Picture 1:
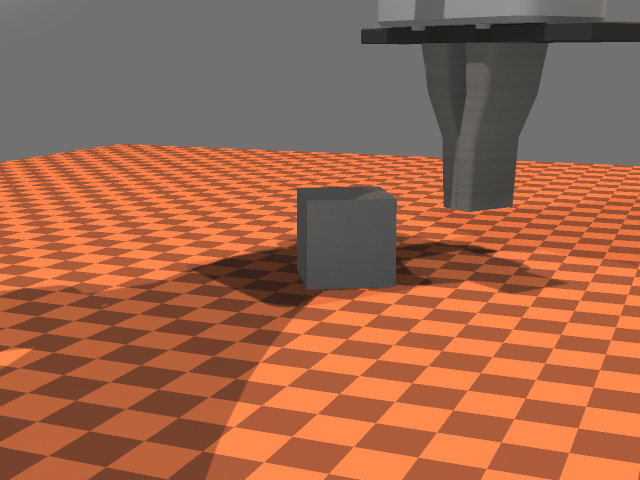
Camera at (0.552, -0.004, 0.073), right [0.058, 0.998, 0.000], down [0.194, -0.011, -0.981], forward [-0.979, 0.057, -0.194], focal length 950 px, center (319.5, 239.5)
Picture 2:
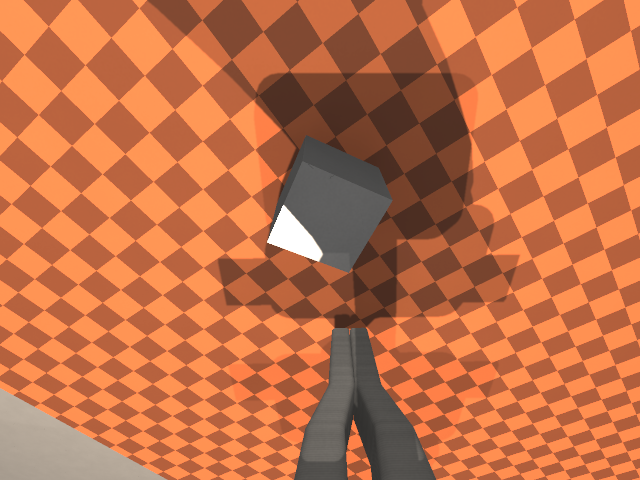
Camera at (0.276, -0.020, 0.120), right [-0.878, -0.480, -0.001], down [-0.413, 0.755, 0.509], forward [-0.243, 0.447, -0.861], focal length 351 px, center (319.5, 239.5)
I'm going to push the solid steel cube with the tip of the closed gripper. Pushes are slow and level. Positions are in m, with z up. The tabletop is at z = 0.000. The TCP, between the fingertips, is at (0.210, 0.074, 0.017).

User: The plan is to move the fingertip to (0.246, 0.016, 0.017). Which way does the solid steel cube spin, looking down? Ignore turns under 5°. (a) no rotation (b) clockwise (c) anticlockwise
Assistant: c
